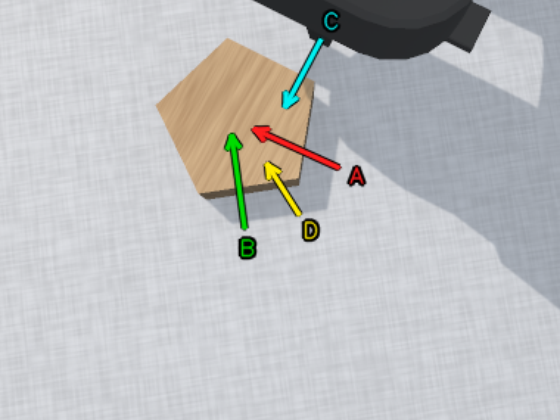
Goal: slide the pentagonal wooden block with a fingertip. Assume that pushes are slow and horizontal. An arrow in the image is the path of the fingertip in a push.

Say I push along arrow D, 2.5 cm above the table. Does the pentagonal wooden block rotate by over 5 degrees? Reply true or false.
false
